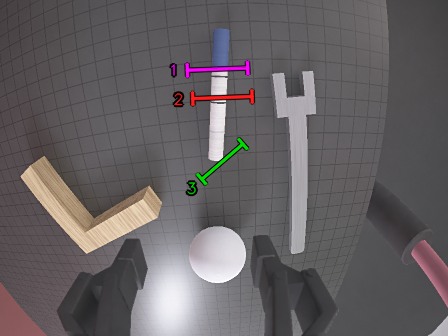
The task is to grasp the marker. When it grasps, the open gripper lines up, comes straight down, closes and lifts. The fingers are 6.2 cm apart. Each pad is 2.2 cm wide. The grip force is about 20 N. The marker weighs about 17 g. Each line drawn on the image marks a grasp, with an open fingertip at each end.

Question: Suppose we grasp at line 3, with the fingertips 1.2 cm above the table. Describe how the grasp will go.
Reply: It slips out as the fingers close.
